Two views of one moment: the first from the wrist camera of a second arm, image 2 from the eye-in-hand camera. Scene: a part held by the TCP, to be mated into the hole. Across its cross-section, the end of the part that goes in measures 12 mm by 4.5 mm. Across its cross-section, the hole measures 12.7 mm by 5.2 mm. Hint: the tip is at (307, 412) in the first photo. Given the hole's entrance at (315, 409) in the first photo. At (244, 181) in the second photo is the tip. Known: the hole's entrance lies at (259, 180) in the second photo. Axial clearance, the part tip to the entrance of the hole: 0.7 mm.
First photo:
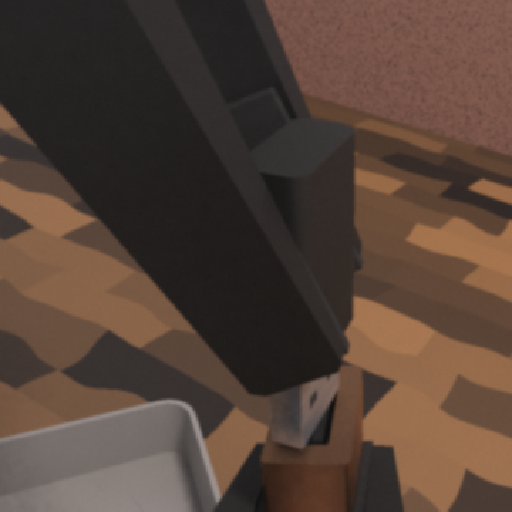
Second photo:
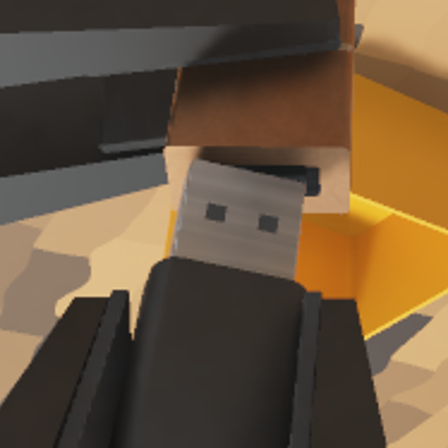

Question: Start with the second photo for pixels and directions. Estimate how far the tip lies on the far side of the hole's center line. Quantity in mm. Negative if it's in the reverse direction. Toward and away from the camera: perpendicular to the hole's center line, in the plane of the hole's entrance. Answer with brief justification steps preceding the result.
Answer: The second photo: tip at (244, 181), hole at (259, 180)
The first photo: tip at (307, 412), hole at (315, 409)
Let g be the gap along the axis, d the offset away from the second photo's camera, and s the offset to the right in the second photo
s ≈ -1.5 mm
In the second photo it looks 0.1 mm out along the axis: 0.81 g + 0.58 d = 0.1
In the first photo it looks -1.1 mm across the axis (right is positive): 0.96 d + 0.29 s = -1.1
Solving: g = 0.6 mm, d = -0.7 mm
Final answer: -0.7
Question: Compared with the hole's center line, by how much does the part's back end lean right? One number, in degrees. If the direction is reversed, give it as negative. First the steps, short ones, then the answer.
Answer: Tip at (244, 181)
20 mm back along its center line: (214, 370)
If it were straight, that would be at (223, 367)
The difference has a component of 9.0 px left
At about 11.17 px/mm, that's 9.0 / 11.17 = 0.8 mm
Its back end leans asin(0.8 / 20) = 2° that way, so its tip points right
Final answer: -2
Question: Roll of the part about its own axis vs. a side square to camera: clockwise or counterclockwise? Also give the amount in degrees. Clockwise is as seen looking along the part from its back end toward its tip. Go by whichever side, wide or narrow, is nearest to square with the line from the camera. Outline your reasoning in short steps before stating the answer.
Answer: Across its tip, its midline runs from (187, 168) to (301, 193)
Square to the camera, that would run from (186, 173) to (302, 188)
So it's rolled about 8° clockwise
Final answer: 8 degrees clockwise
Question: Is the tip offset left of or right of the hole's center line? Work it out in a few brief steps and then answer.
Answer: Tip at (244, 181), hole at (259, 180)
Gap along the axis ≈ 0.7 mm
Pushed straight in, it lands at (245, 175)
Its miss has a component of 14.2 px left
Scale that way ≈ 9.69 px/mm
Offset = 14.2 / 9.69 = 1.5 mm
Final answer: Left
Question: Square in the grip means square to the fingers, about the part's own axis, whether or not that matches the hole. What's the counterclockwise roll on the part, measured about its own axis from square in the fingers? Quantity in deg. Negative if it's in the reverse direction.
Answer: -17
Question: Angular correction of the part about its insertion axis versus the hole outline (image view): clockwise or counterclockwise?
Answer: counterclockwise
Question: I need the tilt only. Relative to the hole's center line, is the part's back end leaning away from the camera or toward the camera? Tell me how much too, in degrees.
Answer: 2 degrees away
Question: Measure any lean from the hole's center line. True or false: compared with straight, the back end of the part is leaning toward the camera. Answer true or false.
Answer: false
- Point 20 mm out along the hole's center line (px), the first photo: (309, 285)
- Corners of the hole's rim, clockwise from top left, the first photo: (304, 378), (339, 379), (328, 445), (288, 444)
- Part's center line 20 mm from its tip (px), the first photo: (304, 291)
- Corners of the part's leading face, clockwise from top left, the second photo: (192, 156), (306, 181), (295, 204), (183, 180)
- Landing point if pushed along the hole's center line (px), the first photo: (307, 417)
